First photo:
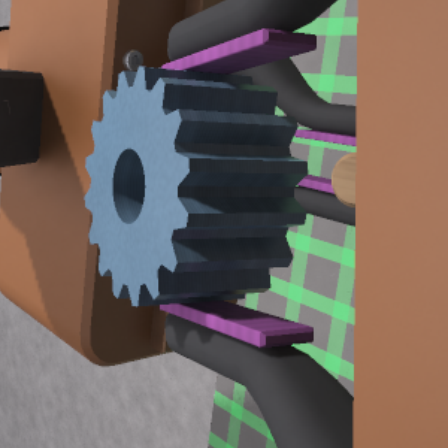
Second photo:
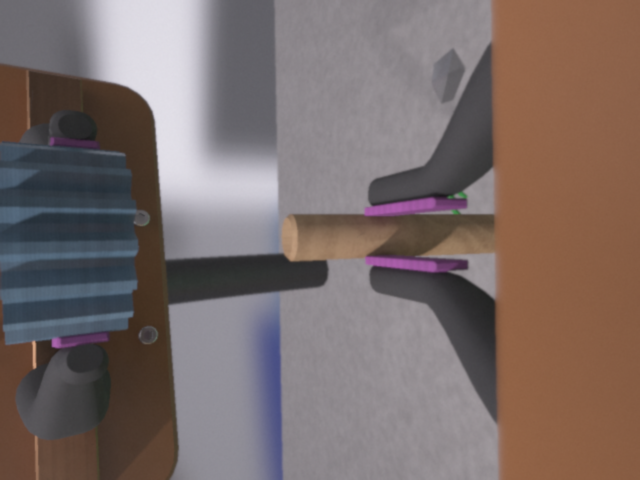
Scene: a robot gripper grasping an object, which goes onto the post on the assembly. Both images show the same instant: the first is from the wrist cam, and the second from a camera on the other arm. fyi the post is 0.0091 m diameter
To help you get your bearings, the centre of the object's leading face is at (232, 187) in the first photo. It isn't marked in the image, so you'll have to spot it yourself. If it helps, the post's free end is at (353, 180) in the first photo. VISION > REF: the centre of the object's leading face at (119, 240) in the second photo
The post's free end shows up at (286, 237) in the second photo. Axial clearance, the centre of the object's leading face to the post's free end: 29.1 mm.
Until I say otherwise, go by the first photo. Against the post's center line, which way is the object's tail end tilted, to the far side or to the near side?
far side

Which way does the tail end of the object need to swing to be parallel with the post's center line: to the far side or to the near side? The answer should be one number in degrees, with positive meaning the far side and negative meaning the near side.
-14

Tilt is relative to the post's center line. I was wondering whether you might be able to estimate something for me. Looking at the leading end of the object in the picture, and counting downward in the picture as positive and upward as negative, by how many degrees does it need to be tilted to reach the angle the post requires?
-3°

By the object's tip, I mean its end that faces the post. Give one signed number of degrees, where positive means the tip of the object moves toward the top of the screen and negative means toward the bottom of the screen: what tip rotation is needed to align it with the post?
3
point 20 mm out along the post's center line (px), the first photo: (274, 185)
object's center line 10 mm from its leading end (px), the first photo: (166, 186)
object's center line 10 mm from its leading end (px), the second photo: (49, 242)
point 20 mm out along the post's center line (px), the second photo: (176, 239)
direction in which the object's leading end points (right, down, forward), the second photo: [0.83, -0.02, 0.56]
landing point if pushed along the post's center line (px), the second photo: (286, 237)
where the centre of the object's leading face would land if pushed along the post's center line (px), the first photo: (354, 180)
